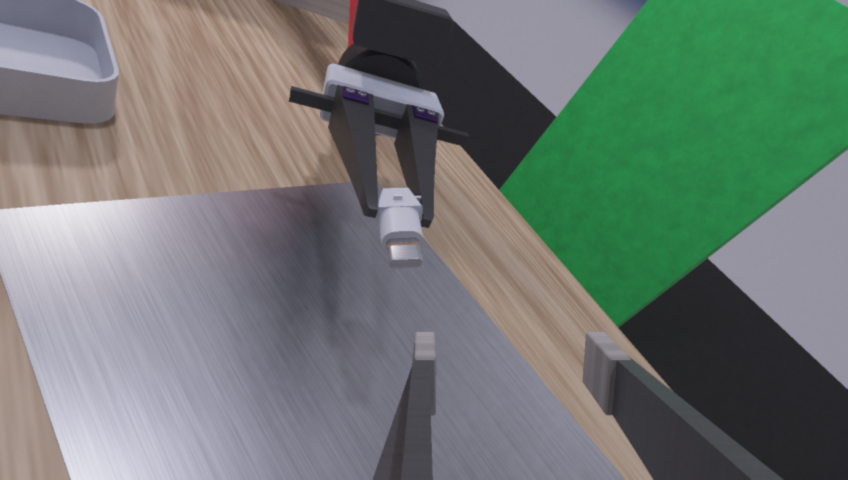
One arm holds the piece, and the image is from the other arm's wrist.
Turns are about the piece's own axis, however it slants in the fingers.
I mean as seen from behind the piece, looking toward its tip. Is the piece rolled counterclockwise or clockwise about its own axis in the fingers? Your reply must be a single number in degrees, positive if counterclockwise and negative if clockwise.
-16
